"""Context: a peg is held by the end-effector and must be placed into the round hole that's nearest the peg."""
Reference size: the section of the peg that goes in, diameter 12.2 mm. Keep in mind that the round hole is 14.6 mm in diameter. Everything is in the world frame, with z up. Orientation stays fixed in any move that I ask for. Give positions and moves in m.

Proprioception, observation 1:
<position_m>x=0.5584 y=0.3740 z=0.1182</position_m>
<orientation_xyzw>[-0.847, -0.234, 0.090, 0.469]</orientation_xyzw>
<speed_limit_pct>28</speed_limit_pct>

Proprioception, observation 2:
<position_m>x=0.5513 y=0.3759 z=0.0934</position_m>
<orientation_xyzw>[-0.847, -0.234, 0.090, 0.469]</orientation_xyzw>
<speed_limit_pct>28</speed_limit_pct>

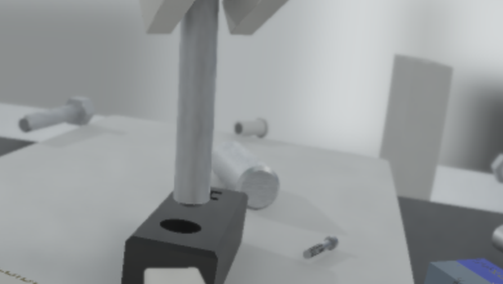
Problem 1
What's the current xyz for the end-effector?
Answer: x=0.5513 y=0.3759 z=0.0934
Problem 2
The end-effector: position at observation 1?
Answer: x=0.5584 y=0.3740 z=0.1182
